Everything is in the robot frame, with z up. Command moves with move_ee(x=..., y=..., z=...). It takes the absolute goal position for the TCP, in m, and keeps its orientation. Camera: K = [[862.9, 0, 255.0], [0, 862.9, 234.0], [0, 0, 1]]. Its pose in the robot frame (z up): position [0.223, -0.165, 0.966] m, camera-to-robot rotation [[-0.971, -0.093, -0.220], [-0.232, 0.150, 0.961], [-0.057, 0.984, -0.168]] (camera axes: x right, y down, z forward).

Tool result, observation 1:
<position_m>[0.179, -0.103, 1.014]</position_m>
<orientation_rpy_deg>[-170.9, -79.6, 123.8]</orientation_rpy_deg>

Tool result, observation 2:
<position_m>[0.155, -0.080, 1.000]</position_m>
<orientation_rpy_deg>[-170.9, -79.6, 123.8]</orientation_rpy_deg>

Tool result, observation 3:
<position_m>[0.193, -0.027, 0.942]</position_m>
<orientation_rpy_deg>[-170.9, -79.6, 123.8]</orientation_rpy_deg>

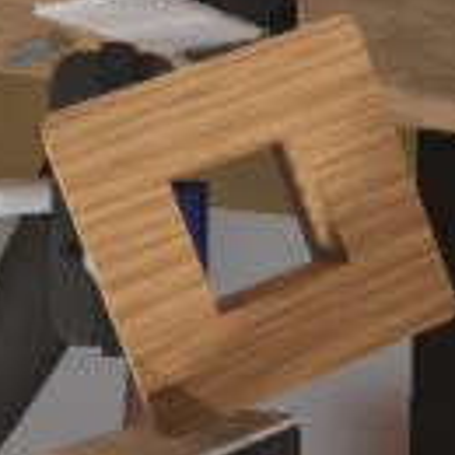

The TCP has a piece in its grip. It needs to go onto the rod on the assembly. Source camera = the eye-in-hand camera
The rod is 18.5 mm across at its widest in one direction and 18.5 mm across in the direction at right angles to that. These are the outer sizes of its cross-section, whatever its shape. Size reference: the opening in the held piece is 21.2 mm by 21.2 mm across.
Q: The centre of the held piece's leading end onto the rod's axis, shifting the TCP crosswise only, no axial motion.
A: move_ee(x=0.203, y=-0.027, z=0.943)

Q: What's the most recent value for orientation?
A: [-170.9, -79.6, 123.8]

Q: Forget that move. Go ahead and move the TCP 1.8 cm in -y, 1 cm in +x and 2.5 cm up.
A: move_ee(x=0.203, y=-0.045, z=0.967)

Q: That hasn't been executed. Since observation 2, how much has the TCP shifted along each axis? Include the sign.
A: [0.038, 0.053, -0.058]
